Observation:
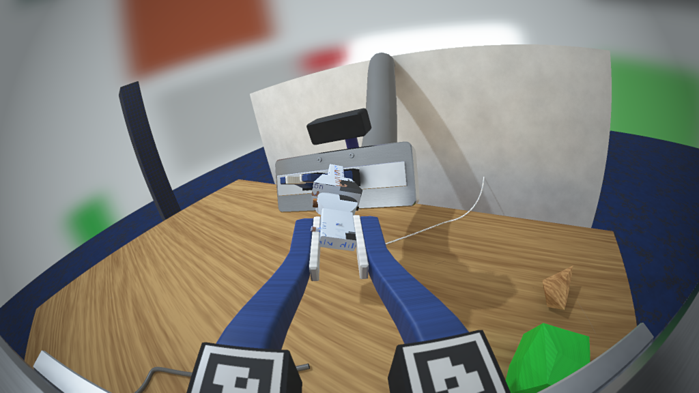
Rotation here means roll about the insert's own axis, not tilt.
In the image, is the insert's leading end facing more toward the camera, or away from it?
Away
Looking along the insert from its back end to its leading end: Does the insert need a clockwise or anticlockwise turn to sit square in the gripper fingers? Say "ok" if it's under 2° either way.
Anticlockwise
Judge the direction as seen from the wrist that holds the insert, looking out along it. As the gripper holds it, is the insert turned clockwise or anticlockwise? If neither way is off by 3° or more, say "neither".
Clockwise
